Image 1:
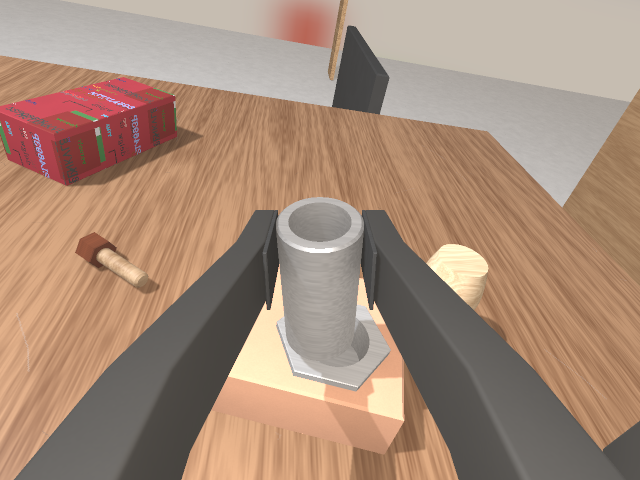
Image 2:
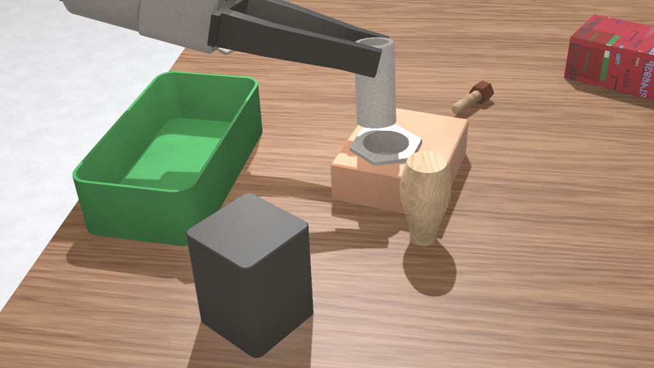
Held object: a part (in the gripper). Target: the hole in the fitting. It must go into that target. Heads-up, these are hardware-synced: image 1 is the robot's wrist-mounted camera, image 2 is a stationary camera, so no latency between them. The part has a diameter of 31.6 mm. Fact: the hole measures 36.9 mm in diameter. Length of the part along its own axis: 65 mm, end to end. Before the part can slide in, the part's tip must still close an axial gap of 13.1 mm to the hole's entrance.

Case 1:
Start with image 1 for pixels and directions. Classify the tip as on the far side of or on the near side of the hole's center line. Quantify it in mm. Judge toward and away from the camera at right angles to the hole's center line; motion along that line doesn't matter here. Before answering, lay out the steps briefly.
Image 1: tip at (320, 330), hole at (333, 335)
Image 2: tip at (376, 121), hole at (386, 142)
Let g be the gap along the axis, d the offset away from image 1's camera, and s the offset to the right in image 1
s ≈ -7.0 mm
In image 1 it looks -0.1 mm out along the axis: 0.65 g + 0.76 d + 0.02 s = -0.1
In image 2 it looks 16.7 mm out along the axis: 0.85 g - 0.19 d - 0.49 s = 16.7
Solving: g = 13.1 mm, d = -11.2 mm
Answer: near side, 11.2 mm

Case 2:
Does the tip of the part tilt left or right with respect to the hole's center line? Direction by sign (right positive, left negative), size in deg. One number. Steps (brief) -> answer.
Tip at (320, 330)
50 mm back along its center line: (320, 251)
If it were straight, that would be at (342, 247)
The difference has a component of 19.9 px left
At about 2.6 px/mm, that's 19.9 / 2.6 = 7.7 mm
Its top leans asin(7.7 / 50) = 9° that way, so its tip points right
Answer: 9

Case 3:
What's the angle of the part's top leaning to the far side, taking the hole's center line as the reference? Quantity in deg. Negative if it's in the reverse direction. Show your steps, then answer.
If it were straight, the part would be seen about 41° from end-on
It's seen about 36° from end-on
Its top leans 41 - 36 = 5° to the near side, so its tip points to the far side
Answer: -5

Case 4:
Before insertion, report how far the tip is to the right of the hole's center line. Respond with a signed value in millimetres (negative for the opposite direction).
-7.0

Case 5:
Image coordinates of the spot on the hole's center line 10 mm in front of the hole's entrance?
(337, 322)

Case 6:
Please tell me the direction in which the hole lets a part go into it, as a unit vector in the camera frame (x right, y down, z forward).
[-0.17, 0.78, 0.60]

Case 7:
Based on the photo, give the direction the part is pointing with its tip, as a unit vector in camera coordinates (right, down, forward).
[0.00, 0.76, 0.66]

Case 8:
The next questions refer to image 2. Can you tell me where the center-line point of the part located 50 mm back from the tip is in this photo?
(374, 60)

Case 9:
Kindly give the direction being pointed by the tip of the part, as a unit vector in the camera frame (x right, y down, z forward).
[0.06, 0.91, 0.42]

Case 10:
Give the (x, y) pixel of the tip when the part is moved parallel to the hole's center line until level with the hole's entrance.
(376, 135)

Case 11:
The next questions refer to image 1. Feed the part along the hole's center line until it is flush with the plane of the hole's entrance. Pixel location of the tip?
(315, 348)
